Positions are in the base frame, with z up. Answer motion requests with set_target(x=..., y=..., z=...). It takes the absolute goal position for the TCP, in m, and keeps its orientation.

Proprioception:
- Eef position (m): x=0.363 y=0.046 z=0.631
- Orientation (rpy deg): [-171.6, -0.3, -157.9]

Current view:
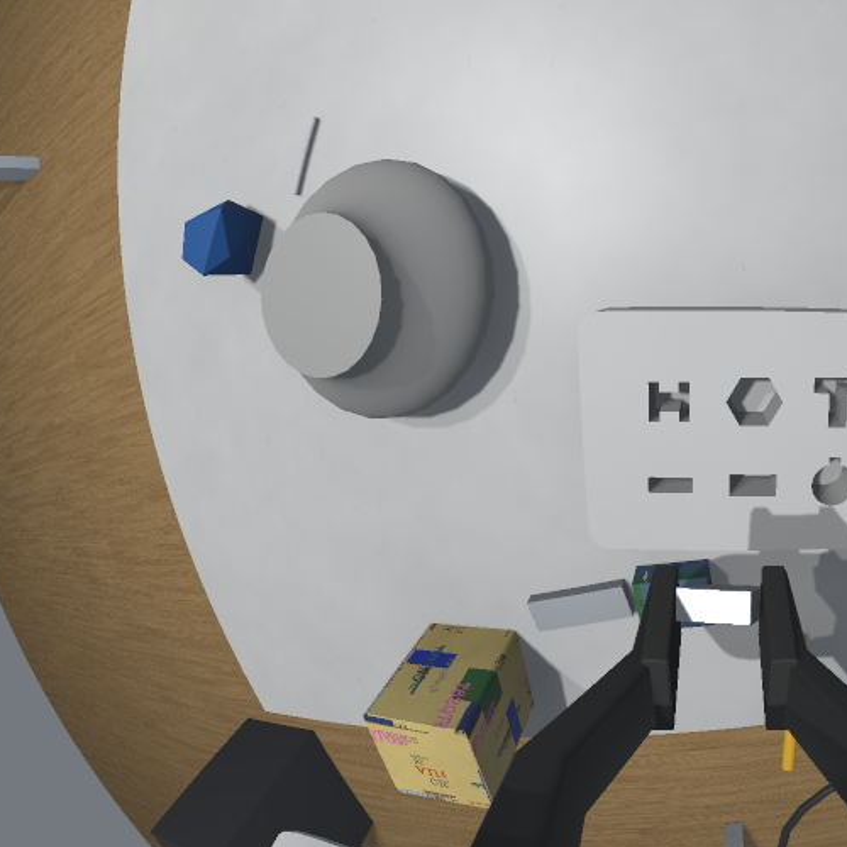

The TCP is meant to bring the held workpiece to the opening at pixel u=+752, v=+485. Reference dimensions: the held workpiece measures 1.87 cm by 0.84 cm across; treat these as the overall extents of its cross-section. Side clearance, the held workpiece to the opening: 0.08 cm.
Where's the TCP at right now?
x=0.363 y=0.046 z=0.631
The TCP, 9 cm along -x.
set_target(x=0.273, y=0.046, z=0.631)
